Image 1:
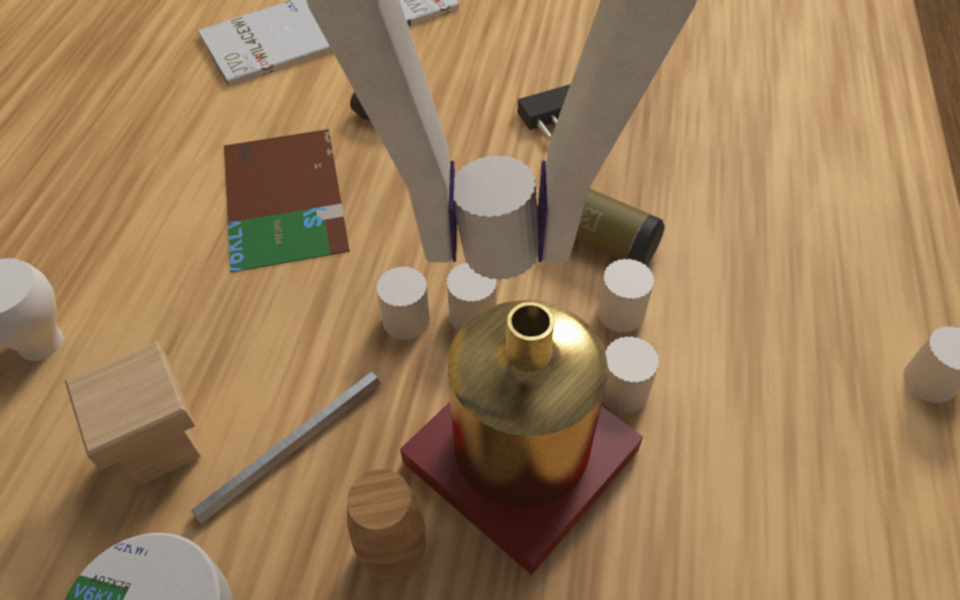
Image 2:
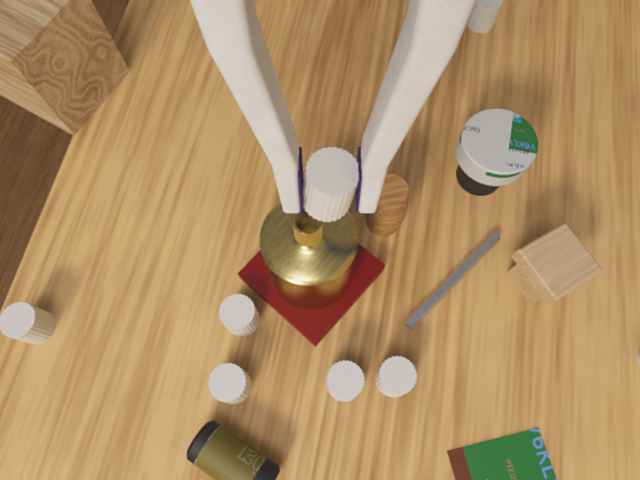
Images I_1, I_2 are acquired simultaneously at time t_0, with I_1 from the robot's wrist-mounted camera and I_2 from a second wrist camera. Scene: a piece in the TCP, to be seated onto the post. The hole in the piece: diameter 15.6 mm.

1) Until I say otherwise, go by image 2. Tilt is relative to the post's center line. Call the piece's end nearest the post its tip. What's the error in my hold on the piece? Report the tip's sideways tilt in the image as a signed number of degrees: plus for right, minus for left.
-5.9°

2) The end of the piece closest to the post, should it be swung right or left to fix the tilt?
It should be swung right.

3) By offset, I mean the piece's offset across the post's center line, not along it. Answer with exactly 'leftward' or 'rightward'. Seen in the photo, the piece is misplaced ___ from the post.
rightward

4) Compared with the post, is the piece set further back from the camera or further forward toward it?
Further forward

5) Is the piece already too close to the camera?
Yes
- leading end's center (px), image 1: (502, 249)
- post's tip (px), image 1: (530, 320)
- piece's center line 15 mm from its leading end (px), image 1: (496, 210)
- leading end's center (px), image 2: (326, 199)
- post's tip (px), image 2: (307, 220)
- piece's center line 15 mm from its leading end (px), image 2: (330, 182)
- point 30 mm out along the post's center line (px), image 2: (305, 192)
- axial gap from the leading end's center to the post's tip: 28.9 mm
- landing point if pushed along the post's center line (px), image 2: (326, 225)
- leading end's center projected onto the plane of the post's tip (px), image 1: (500, 313)

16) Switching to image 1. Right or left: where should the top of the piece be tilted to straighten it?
right

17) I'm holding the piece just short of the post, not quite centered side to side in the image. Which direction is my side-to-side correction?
Rightward.

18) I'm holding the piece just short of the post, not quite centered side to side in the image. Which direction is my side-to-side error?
Leftward.
